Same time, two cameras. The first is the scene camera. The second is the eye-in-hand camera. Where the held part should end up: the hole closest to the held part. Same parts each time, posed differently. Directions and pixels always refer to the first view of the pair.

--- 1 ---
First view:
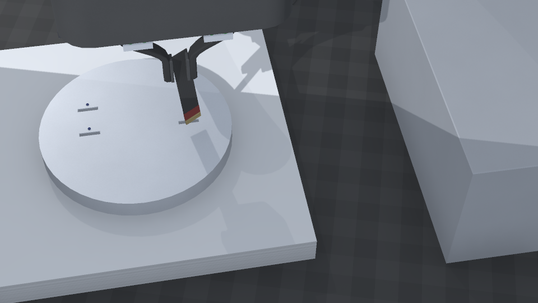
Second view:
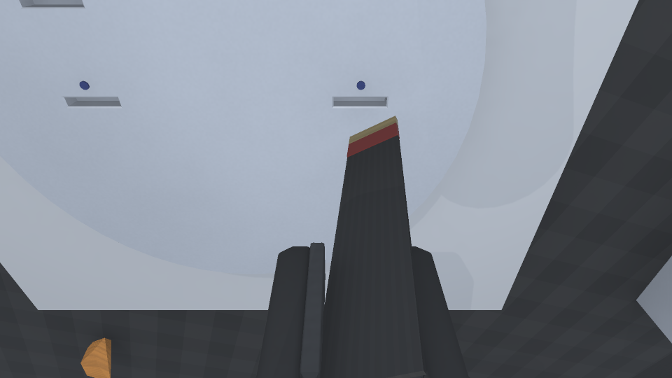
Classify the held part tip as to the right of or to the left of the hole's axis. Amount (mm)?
3 mm right

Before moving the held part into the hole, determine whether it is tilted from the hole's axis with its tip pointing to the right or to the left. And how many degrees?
6° right

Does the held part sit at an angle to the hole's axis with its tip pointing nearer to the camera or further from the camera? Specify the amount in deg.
2° nearer

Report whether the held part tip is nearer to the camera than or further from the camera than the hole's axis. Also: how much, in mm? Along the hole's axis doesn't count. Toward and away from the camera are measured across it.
4 mm nearer
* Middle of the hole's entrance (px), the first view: [188, 121]
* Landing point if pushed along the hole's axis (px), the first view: [193, 125]
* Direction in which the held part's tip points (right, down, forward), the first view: [0.08, 0.65, 0.75]

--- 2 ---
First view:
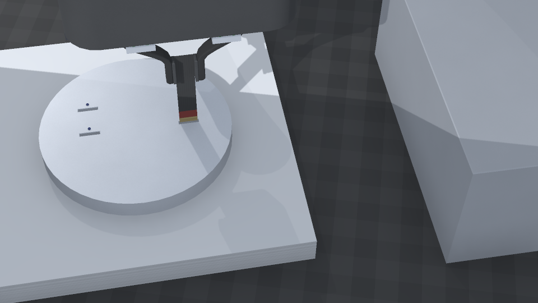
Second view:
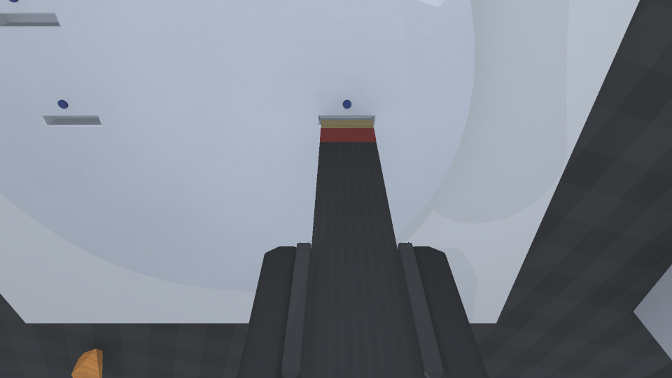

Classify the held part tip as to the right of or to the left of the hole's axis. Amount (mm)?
0 mm

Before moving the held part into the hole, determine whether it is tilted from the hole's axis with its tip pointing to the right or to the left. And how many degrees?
0°

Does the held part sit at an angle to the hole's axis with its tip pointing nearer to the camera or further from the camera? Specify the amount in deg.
0°

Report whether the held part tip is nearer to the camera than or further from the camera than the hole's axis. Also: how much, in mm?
0 mm
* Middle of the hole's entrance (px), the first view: [188, 121]
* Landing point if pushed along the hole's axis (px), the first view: [188, 121]
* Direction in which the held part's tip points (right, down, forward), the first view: [-0.02, 0.64, 0.76]

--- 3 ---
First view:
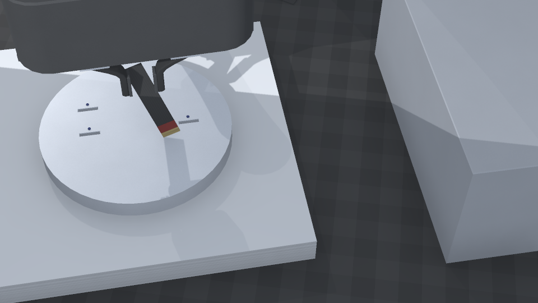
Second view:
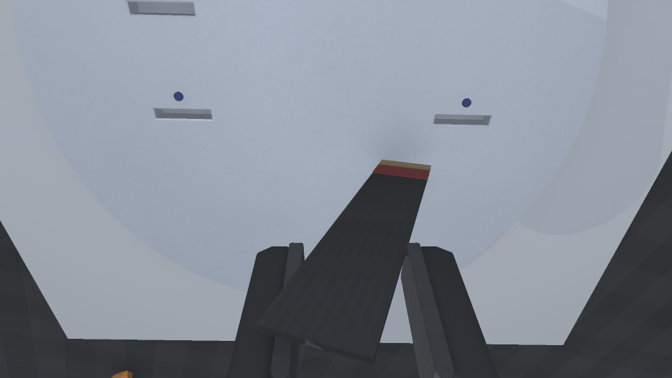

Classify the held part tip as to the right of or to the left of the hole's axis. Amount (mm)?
12 mm left

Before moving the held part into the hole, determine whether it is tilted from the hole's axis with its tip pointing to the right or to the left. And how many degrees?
20° right

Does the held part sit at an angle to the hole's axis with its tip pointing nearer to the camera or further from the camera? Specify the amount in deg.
8° nearer

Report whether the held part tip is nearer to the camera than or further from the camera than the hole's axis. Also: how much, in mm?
11 mm nearer
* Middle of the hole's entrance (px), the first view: [188, 121]
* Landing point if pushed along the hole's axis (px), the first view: [172, 135]
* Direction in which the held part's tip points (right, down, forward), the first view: [0.33, 0.67, 0.66]

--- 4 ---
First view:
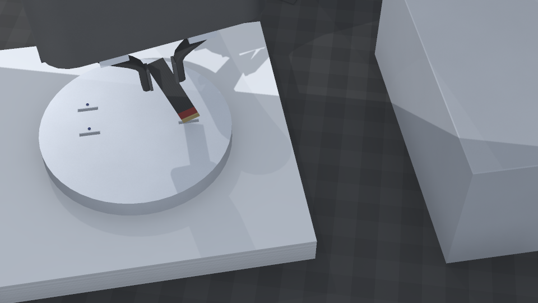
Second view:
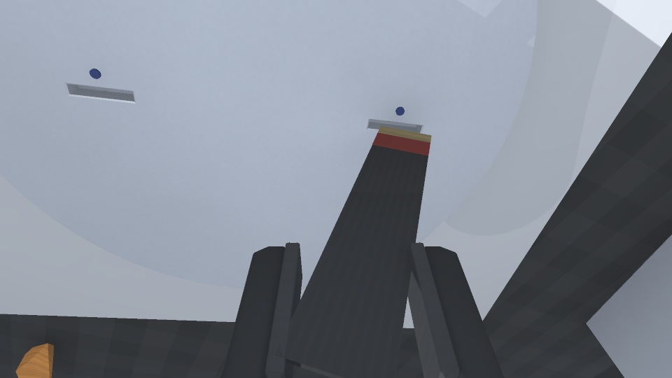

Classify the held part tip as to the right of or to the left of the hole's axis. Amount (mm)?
2 mm right

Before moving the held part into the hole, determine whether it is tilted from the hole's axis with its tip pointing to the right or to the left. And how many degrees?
20° right

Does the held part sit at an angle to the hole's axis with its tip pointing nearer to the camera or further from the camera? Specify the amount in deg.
2° further

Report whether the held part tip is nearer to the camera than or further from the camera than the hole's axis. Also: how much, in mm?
0 mm
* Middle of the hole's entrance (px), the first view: [188, 121]
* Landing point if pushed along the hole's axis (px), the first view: [191, 121]
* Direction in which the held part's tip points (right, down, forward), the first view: [0.31, 0.56, 0.77]

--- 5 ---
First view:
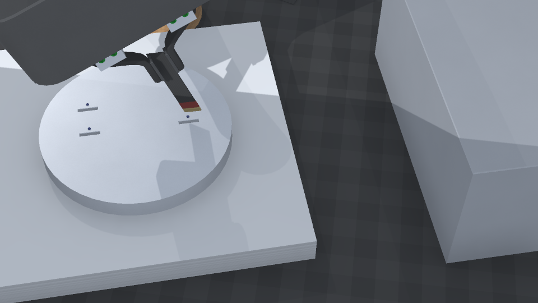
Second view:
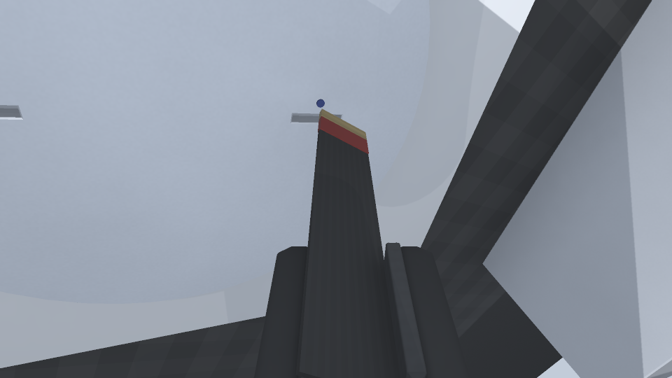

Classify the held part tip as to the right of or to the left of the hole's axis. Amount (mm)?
3 mm right

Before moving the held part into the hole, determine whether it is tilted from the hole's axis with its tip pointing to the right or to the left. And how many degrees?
20° right

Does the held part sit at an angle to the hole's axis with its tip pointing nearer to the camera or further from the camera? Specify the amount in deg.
2° further

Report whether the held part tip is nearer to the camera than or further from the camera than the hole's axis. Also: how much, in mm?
3 mm further
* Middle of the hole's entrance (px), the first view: [188, 121]
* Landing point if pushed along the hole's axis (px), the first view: [193, 117]
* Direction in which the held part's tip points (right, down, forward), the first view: [0.32, 0.56, 0.76]

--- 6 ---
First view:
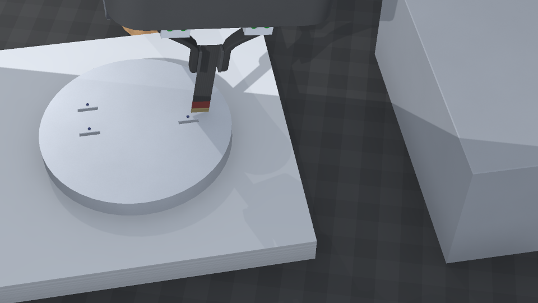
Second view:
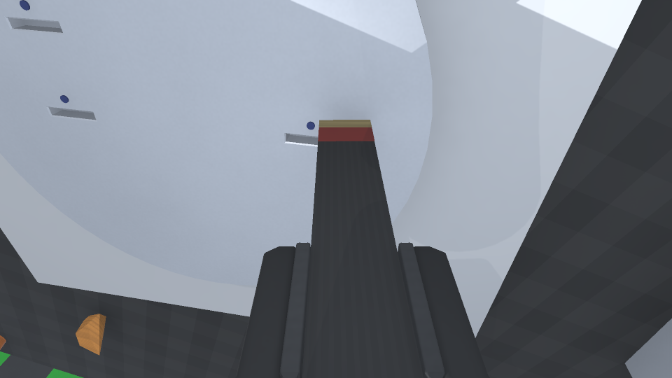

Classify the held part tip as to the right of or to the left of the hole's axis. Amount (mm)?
8 mm right

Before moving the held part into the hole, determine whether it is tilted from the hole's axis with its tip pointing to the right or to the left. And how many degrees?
9° left

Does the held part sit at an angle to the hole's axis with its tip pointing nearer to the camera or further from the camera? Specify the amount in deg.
1° nearer

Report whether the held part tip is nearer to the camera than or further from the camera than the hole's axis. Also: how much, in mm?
7 mm further
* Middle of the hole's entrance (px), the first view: [188, 121]
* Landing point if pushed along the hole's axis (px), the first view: [199, 112]
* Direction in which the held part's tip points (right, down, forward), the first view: [-0.17, 0.66, 0.73]
